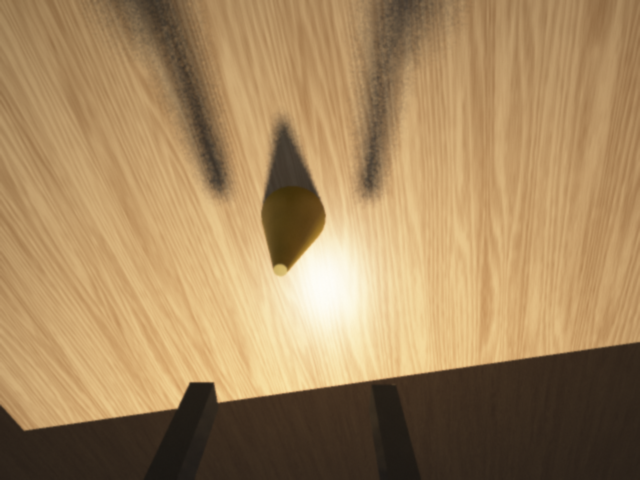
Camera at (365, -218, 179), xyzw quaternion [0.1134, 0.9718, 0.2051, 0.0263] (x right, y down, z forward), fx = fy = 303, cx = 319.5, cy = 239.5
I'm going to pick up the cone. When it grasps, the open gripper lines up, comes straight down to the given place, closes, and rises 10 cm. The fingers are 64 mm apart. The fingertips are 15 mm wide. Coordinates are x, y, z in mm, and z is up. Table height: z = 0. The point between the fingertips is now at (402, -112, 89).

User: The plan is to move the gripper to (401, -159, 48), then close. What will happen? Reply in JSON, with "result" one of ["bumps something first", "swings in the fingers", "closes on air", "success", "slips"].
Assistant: {"result": "success"}

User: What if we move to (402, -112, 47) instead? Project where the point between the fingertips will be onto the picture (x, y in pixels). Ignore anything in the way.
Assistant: (300, 327)

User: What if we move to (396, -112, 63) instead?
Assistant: (310, 347)

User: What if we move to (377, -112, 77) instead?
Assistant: (350, 363)

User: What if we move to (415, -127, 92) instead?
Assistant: (253, 380)

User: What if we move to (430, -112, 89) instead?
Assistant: (230, 405)

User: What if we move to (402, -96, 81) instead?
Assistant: (304, 403)

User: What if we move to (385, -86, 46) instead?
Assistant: (340, 355)
